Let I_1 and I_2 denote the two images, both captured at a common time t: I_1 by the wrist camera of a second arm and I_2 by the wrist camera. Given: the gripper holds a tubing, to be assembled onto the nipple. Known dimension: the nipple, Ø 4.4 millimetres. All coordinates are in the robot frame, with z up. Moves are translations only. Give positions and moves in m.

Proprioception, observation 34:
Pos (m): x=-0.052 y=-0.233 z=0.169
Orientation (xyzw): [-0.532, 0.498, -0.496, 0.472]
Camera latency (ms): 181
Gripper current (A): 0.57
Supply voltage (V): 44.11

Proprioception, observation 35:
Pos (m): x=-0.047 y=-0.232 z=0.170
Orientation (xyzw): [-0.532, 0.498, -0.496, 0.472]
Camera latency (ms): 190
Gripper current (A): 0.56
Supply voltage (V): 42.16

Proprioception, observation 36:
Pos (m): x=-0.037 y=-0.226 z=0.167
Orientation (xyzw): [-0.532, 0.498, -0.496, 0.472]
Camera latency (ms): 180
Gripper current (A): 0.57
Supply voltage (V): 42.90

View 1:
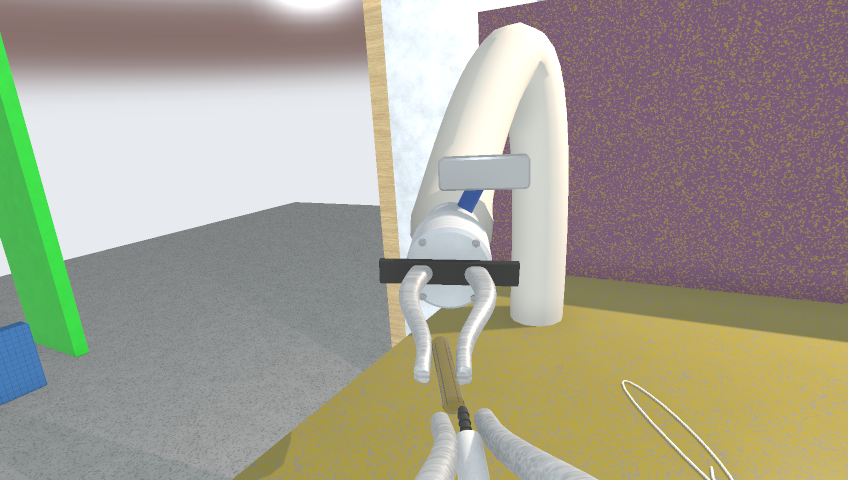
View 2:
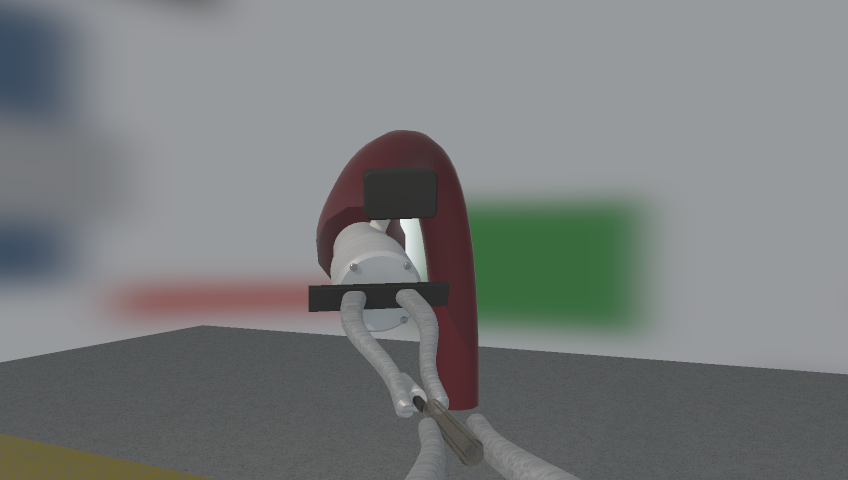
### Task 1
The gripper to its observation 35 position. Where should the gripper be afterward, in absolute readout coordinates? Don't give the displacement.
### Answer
x=-0.047 y=-0.232 z=0.170
